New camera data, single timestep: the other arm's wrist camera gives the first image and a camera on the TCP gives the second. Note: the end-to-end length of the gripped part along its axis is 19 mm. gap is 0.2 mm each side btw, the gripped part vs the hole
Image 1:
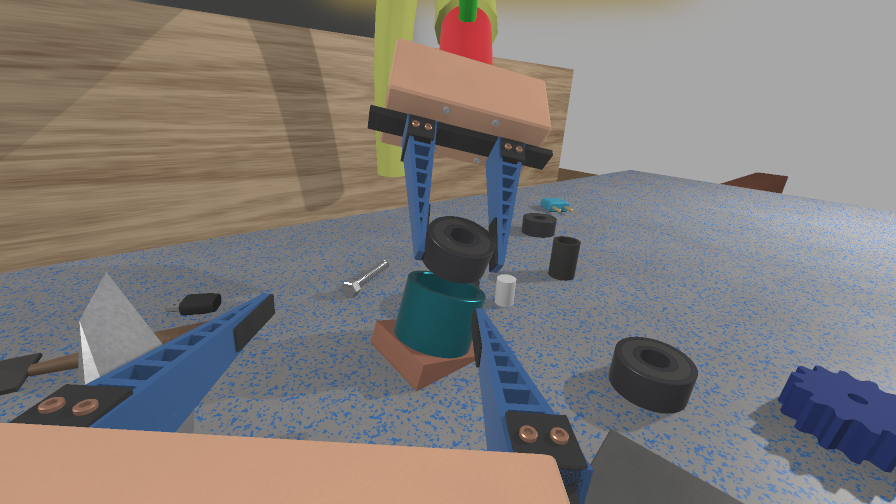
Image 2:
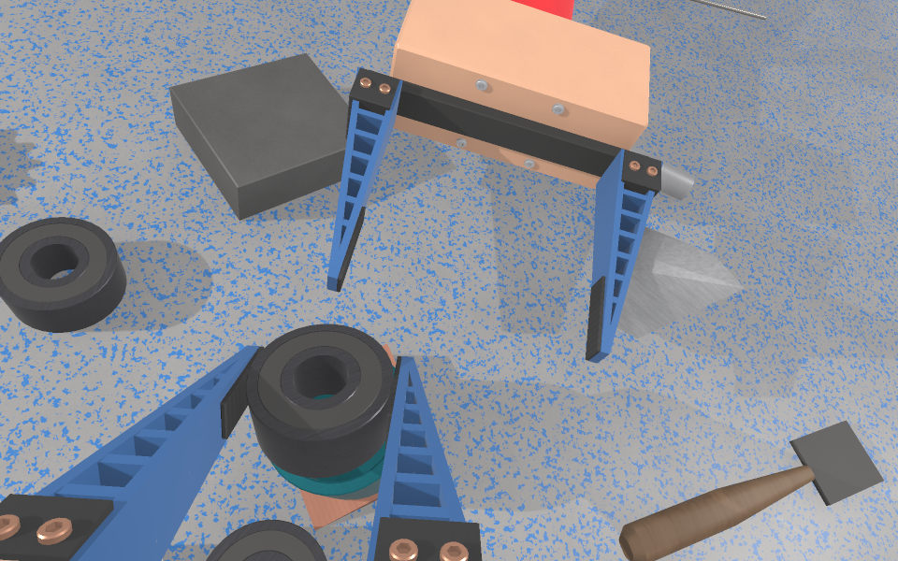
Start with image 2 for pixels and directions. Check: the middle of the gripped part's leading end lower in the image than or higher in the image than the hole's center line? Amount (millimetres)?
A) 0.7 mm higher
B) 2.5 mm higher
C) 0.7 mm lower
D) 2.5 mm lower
D
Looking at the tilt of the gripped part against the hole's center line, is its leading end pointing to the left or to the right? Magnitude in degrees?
5° left
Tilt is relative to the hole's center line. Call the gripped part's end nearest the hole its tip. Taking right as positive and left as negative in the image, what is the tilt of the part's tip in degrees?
-5°
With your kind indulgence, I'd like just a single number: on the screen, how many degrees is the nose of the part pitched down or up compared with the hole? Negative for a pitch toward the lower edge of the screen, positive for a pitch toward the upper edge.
-24°
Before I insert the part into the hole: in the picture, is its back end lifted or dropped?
Lifted
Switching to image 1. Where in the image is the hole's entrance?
x=447, y=284
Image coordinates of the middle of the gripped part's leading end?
x=453, y=260
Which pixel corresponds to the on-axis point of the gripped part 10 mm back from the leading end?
x=458, y=247
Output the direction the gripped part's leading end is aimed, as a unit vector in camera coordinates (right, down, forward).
[-0.26, 0.77, 0.58]
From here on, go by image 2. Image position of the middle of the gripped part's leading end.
x=325, y=415
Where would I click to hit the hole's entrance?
x=336, y=415
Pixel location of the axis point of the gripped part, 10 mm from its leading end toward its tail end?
x=323, y=395
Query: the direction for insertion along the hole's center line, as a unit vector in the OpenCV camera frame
[0.00, 0.40, 0.92]
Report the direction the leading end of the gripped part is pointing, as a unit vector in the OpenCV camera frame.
[-0.08, 0.74, 0.67]
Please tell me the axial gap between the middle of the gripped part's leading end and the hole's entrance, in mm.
14.8
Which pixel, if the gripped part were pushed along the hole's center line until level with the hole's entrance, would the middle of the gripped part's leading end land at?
x=334, y=423
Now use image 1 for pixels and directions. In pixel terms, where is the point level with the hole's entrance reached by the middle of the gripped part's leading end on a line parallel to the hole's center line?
x=446, y=283
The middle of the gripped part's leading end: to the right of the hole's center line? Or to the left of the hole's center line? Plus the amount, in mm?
0.4 mm left
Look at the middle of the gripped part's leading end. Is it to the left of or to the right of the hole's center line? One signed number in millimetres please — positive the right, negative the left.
-0.4
